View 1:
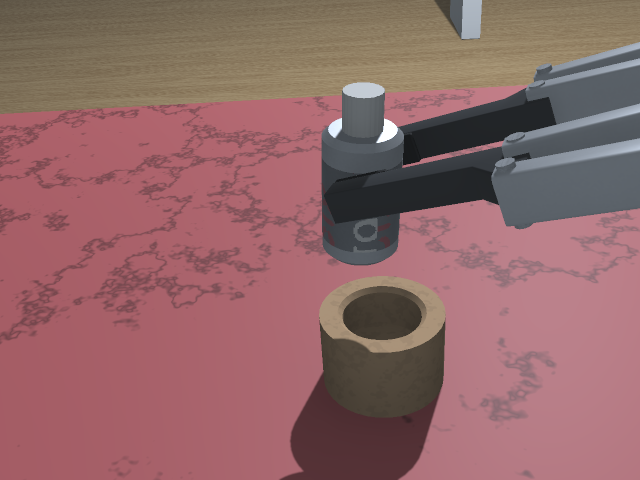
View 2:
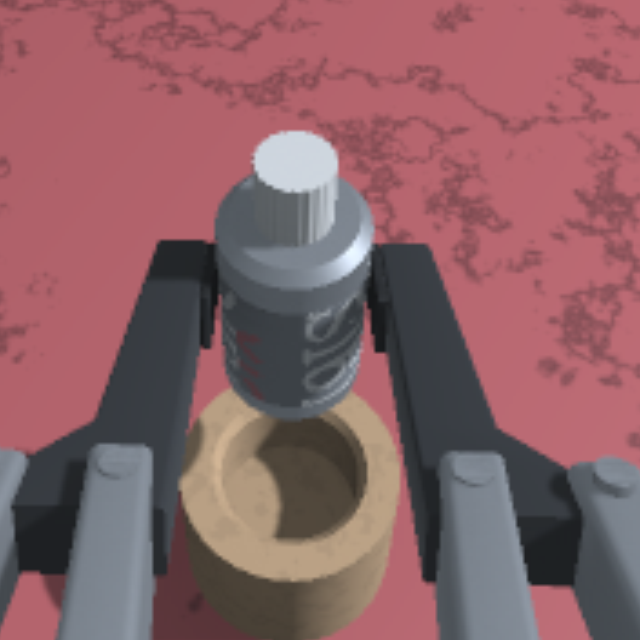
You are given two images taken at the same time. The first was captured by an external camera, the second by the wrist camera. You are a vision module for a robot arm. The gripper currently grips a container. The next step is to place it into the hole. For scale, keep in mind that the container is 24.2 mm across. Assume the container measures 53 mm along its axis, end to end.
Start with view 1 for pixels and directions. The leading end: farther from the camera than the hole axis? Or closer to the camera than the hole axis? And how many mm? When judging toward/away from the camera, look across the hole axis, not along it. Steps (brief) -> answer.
View 1: leading end at (360, 247), hole at (381, 311)
View 2: leading end at (291, 362), hole at (289, 467)
Let g be the gap along the axis, d the offset away from view 1's camera, and s the offset to the right in view 1
s ≈ -6.5 mm
In view 1 it looks 20.6 mm out along the axis: 0.8 g + 0.6 d + 0.01 s = 20.6
In view 2 it looks -0.2 mm across the axis (right is positive): 0.94 d + 0.35 s = -0.2
Solving: g = 24.2 mm, d = 2.2 mm
Answer: 2.2 mm farther

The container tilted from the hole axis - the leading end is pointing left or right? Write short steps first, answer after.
Leading end at (360, 247)
50 mm back along its center line: (363, 101)
If it were straight, that would be at (354, 100)
The difference has a component of 9.1 px right
At about 3.5 px/mm, that's 9.1 / 3.5 = 2.6 mm
Its rear end leans asin(2.6 / 50) = 3° that way, so its leading end points left
Answer: Left

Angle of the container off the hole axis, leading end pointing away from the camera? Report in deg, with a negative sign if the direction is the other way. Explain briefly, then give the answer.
Leading end at (360, 247)
50 mm back along its center line: (363, 101)
If it were straight, that would be at (354, 100)
The difference has a component of 1.4 px closer to the camera
At about 1.27 px/mm, that's 1.4 / 1.27 = 1.1 mm
Its rear end leans asin(1.1 / 50) = 1° that way, so its leading end points farther from the camera
Answer: 1
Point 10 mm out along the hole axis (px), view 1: (381, 287)
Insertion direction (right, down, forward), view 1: [0.06, 0.85, 0.52]
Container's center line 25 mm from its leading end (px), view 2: (292, 280)
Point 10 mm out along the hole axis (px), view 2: (290, 439)
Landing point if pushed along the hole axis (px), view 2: (289, 434)
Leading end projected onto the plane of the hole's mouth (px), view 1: (362, 308)

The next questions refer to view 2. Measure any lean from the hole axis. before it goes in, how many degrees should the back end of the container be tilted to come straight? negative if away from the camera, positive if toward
-3°

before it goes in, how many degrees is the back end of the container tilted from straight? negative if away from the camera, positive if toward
+3°
